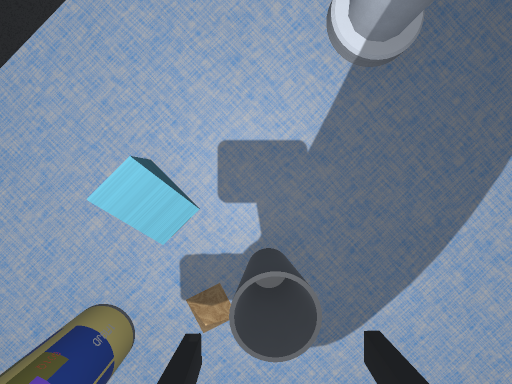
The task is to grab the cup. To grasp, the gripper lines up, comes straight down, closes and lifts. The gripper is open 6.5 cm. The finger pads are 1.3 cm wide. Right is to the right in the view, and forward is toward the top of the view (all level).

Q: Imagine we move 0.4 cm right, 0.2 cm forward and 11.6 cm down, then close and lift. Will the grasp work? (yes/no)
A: no
